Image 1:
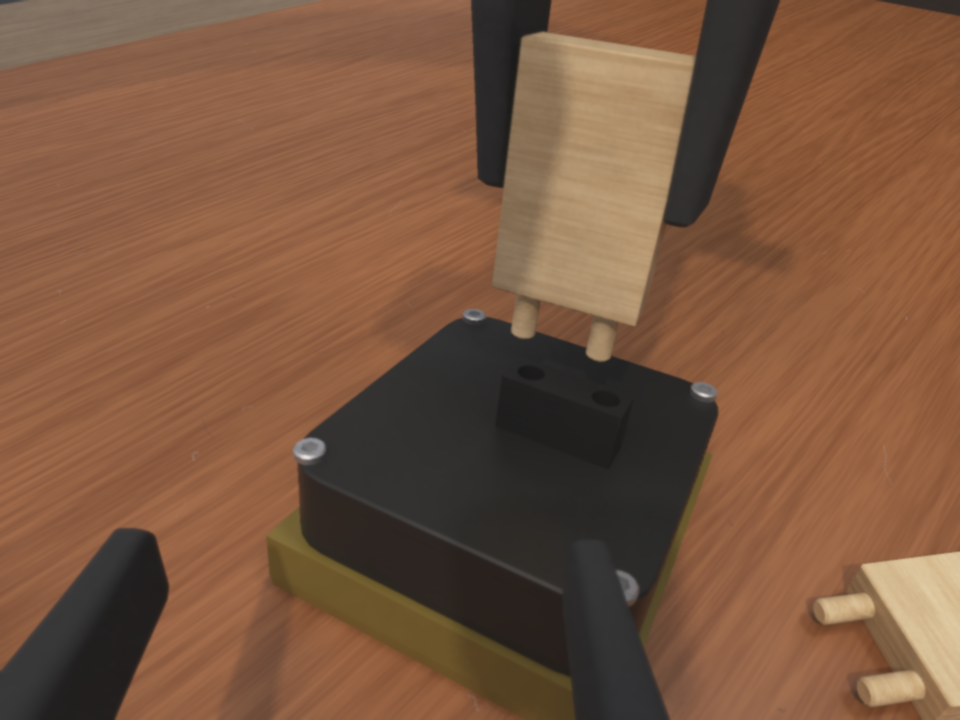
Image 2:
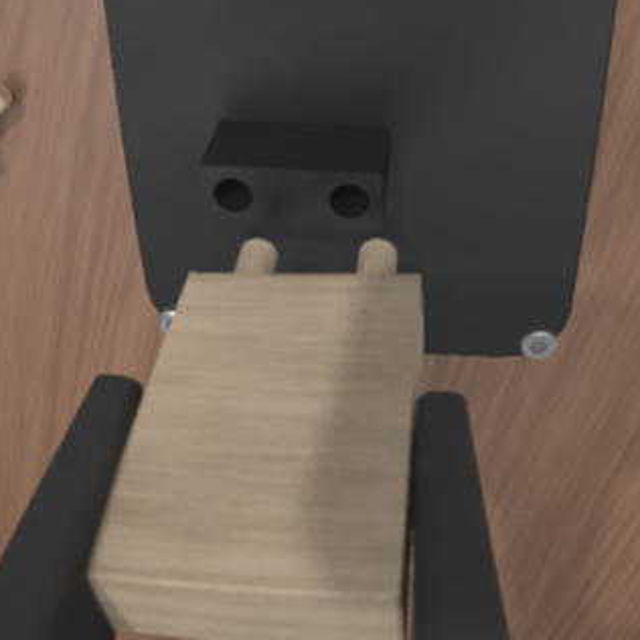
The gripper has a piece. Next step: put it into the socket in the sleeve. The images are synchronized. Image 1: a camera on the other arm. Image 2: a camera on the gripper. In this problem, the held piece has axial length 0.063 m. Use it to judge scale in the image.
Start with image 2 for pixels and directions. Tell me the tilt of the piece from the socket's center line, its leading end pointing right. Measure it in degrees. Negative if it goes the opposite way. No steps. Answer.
0.3

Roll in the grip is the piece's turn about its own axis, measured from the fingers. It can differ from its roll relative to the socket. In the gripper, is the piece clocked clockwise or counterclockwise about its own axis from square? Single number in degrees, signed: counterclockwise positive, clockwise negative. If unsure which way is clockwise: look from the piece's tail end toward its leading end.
3.9

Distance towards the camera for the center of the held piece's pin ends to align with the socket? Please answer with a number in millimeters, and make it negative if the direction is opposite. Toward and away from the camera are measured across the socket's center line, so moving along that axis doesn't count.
3.9

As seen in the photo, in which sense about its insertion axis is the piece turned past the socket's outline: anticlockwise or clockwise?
anticlockwise

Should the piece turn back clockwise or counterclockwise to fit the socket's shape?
clockwise
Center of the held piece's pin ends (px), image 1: [559, 345]
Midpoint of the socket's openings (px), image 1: [567, 385]
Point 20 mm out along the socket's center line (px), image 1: [583, 306]
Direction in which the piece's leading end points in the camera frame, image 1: [-0.10, 0.85, 0.52]
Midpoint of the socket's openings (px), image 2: [290, 198]
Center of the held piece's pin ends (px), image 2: [318, 252]
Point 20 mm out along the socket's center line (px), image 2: [268, 280]
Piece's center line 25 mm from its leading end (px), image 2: [294, 367]
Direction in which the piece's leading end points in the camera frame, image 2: [0.03, -0.51, 0.86]
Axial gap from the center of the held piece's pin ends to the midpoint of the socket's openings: 6.4 mm
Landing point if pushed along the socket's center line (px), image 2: [323, 227]
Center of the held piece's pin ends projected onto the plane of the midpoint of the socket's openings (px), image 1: [555, 368]
